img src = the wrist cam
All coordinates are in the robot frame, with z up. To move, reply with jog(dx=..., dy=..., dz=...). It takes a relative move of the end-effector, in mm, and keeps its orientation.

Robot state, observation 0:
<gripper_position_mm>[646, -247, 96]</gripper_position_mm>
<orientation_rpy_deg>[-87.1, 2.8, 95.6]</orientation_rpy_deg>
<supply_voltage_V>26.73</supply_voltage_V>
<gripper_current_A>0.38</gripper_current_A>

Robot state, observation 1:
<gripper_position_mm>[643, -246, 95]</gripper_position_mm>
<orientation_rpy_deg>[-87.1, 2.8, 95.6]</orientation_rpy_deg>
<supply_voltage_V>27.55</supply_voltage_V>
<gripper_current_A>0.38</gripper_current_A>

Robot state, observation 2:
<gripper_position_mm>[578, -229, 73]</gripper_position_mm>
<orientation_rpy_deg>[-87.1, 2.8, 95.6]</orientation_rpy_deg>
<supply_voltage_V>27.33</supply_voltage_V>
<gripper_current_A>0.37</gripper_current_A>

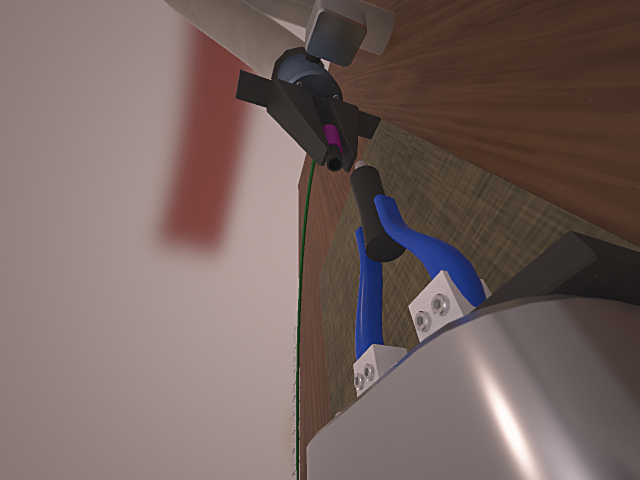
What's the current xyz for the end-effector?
[578, -229, 73]
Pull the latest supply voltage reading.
27.33 V
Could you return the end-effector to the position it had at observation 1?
jog(dx=65, dy=-17, dz=22)
